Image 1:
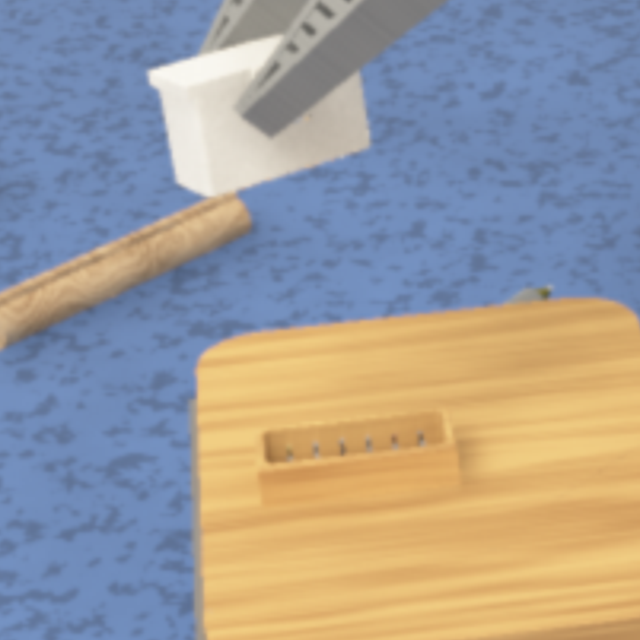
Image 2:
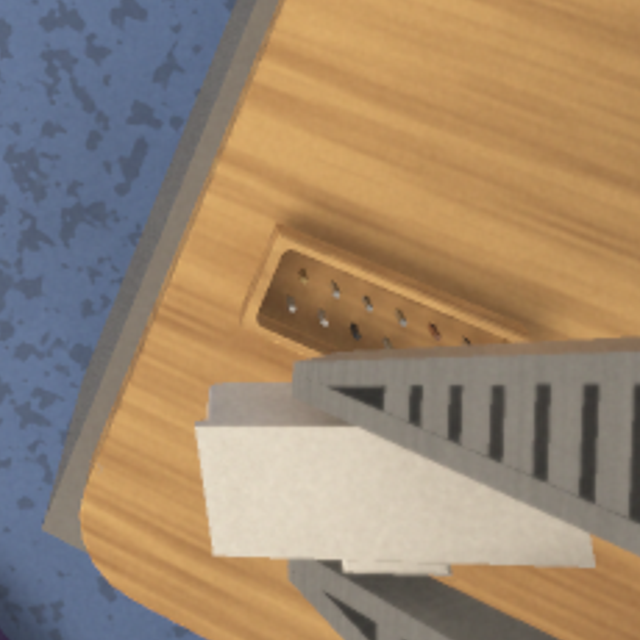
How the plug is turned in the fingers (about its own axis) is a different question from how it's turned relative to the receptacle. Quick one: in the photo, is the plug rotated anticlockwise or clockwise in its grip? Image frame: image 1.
It's rotated anticlockwise in its grip.
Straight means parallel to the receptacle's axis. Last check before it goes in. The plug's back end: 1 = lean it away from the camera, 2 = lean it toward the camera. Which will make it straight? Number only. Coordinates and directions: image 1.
2
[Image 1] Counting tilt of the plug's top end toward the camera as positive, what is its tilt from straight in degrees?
-4°
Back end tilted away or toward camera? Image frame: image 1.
away
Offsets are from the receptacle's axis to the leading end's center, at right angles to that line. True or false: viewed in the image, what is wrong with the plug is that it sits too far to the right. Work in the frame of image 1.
False
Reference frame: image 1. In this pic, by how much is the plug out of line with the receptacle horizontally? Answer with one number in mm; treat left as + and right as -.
+7.0 mm
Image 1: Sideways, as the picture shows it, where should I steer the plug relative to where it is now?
Further right
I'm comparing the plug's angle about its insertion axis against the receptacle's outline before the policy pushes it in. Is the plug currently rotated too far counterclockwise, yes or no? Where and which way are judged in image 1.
Yes.
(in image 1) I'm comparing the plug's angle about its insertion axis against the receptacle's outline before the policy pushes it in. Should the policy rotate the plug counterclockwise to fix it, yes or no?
No.
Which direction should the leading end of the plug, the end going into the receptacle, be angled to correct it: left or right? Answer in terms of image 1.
left
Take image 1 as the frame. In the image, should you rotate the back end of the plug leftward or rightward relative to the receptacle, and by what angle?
Rightward, 2°
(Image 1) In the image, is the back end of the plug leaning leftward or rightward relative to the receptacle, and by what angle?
Leftward, 2°
